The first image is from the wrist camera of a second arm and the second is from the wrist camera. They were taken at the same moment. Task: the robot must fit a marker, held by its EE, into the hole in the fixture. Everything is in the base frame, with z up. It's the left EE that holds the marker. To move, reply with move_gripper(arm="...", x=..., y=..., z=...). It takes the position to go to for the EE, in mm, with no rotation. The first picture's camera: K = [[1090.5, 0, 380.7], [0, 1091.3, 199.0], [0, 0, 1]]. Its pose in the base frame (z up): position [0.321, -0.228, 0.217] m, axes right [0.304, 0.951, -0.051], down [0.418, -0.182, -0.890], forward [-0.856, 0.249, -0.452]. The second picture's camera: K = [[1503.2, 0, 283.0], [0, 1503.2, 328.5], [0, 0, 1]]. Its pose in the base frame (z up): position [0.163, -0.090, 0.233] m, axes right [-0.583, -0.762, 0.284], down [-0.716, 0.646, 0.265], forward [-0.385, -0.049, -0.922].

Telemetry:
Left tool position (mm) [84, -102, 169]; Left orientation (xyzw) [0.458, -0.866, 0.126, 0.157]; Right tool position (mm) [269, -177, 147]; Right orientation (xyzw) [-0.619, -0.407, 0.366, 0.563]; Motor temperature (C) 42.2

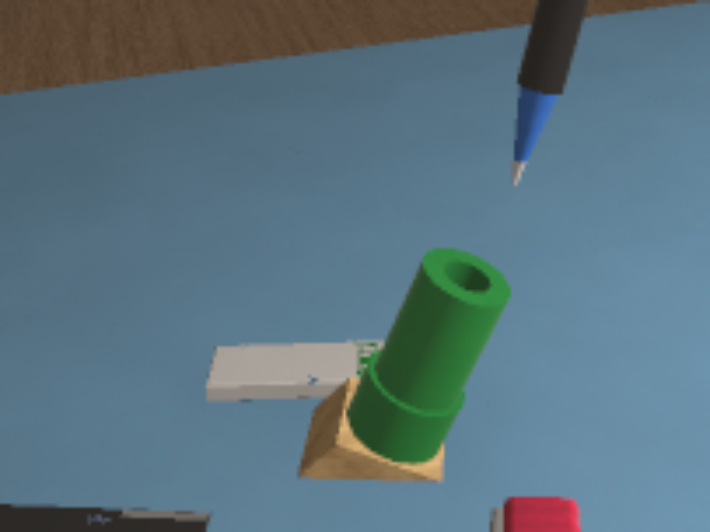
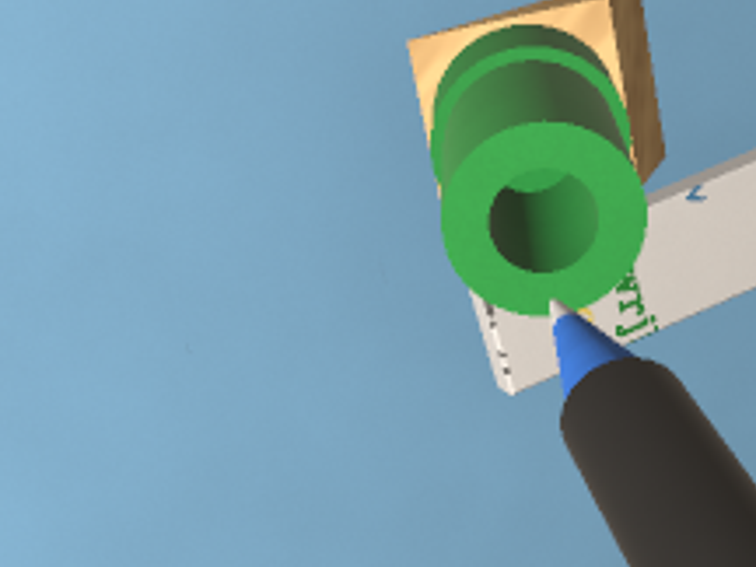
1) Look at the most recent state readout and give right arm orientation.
[-0.619, -0.407, 0.366, 0.563]
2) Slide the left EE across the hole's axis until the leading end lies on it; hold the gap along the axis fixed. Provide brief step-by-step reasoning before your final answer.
Now at [84, -102, 169]
Move by [-1, 0, 0]
x: 84 - 1 = 83
y: -102 + 0 = -102
z: 169 + 0 = 169
Answer: move_gripper(arm="left", x=83, y=-102, z=169)
